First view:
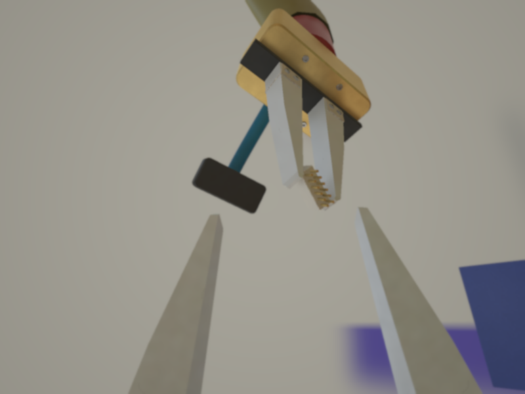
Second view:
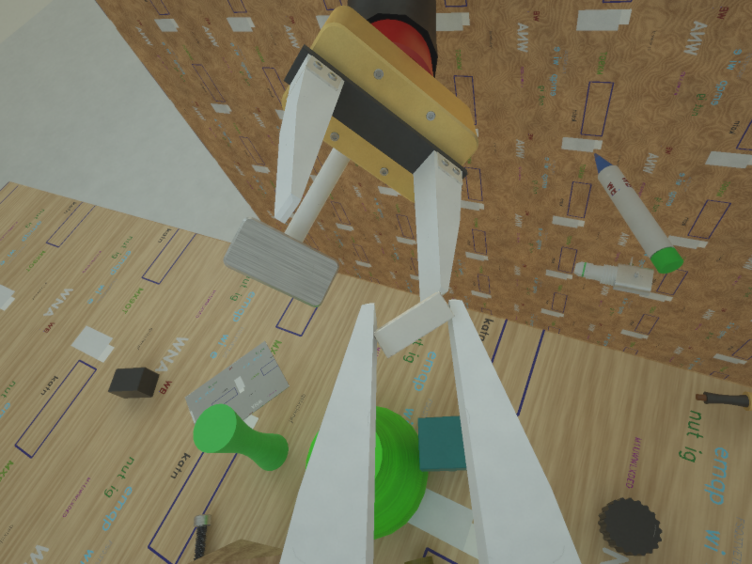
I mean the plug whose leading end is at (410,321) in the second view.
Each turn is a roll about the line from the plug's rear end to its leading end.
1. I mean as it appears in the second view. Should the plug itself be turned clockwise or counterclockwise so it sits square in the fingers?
clockwise
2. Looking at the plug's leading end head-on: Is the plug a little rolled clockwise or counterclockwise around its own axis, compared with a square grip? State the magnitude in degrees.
30 degrees clockwise
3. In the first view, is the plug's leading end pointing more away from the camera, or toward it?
toward
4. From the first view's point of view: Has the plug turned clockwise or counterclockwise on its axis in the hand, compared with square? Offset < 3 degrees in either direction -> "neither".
clockwise
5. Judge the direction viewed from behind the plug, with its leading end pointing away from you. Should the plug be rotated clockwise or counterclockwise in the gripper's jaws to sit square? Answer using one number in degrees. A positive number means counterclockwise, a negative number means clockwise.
-30
